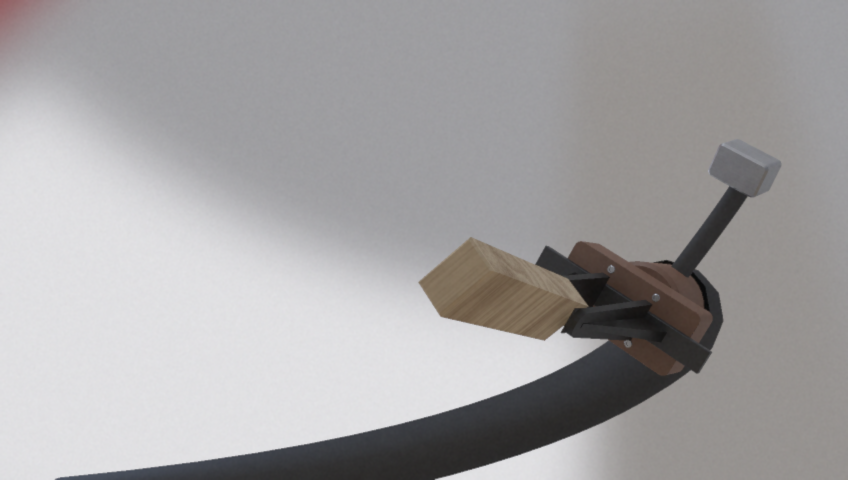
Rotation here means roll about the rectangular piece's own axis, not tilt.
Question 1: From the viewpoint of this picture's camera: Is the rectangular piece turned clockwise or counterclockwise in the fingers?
clockwise
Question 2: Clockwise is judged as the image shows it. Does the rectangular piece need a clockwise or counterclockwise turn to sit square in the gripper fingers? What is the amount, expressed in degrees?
19° counterclockwise
